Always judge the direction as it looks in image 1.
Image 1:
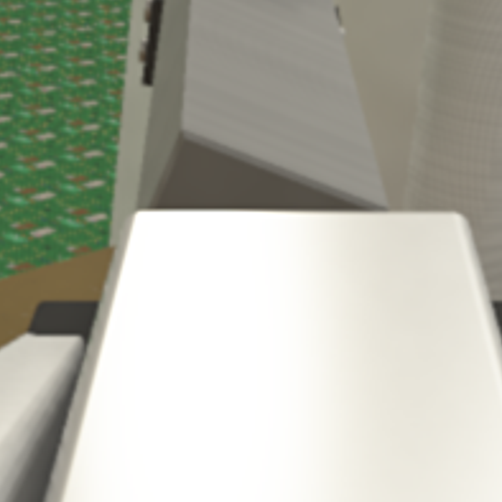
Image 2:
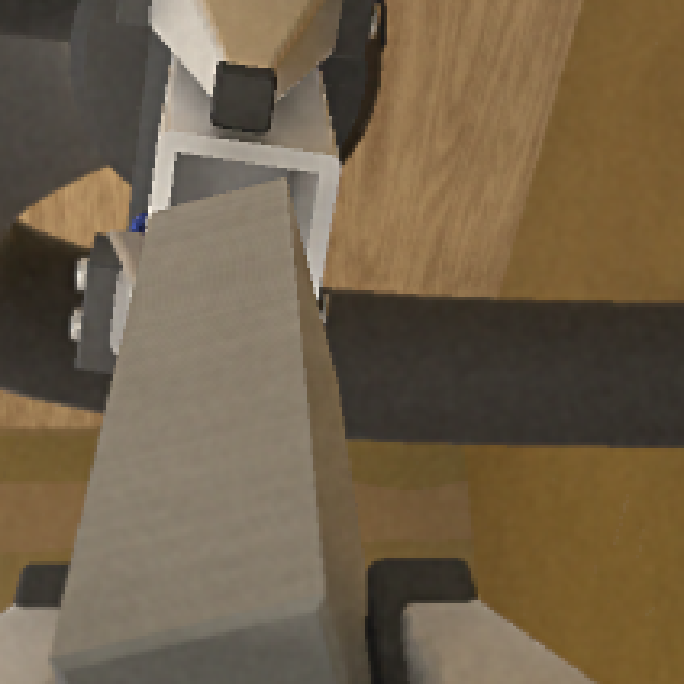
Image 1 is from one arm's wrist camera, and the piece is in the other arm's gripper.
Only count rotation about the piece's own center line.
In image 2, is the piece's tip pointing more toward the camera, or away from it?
Away
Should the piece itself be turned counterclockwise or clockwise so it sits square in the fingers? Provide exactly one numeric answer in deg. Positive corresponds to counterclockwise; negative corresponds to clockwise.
14
